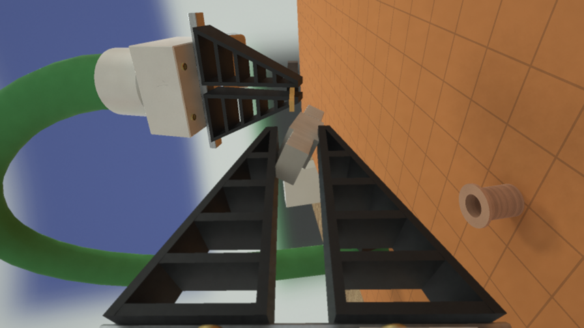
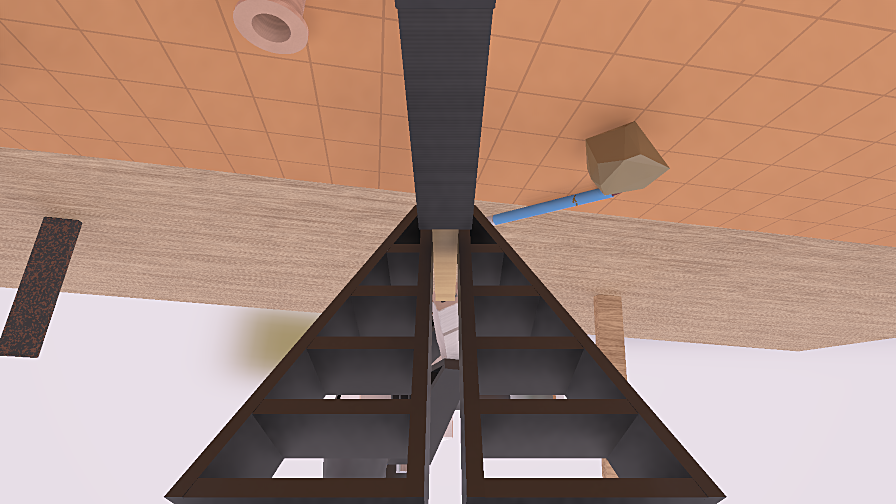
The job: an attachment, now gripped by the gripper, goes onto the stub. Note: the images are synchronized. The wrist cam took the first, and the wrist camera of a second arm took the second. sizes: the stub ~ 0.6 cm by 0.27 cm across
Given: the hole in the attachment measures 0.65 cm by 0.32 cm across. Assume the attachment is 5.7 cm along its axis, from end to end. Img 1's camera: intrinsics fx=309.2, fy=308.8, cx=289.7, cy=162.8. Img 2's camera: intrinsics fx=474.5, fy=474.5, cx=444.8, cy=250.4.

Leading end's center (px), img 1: [311, 118]
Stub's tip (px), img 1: [291, 106]
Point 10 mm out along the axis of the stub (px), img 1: [291, 112]
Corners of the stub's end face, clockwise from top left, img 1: [289, 101], [294, 101], [294, 111], [289, 111]
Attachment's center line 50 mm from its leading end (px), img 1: [293, 156]
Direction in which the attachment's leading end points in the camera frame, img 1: [0.19, -0.39, 0.90]
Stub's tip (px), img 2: [445, 296]
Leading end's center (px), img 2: [448, 296]
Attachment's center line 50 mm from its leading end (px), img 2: [456, 355]
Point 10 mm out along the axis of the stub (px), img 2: [445, 308]
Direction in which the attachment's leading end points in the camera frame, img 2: [-0.08, -0.61, -0.79]
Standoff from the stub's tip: 24.1 mm
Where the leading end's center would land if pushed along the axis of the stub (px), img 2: [448, 267]
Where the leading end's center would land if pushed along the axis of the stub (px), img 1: [309, 104]

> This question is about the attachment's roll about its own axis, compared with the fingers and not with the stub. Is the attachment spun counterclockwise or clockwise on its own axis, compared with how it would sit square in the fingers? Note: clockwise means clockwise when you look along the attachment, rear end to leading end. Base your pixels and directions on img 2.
Clockwise

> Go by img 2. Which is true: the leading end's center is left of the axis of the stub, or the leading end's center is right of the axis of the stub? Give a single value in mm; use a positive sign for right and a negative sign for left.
0.9

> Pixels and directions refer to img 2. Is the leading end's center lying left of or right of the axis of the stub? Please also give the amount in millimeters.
Right, 0.9 mm

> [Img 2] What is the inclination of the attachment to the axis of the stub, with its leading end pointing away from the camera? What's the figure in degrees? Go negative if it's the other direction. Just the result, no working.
10

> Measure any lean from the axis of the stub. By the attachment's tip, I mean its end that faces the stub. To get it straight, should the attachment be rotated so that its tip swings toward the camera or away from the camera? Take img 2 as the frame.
Toward the camera

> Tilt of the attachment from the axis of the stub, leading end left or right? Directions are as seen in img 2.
Left

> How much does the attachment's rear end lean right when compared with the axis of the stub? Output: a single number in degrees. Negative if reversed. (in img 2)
5

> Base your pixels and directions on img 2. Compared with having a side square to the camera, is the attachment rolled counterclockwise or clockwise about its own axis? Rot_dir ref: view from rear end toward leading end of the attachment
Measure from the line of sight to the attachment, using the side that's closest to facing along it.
Clockwise

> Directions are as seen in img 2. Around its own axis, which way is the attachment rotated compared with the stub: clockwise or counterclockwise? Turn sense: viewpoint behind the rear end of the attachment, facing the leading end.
Clockwise

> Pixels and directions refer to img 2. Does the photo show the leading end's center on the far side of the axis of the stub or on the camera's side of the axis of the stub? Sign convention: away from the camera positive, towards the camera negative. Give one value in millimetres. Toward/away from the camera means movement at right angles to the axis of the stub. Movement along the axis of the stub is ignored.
10.0

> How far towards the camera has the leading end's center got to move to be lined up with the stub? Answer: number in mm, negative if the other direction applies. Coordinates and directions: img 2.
10.0
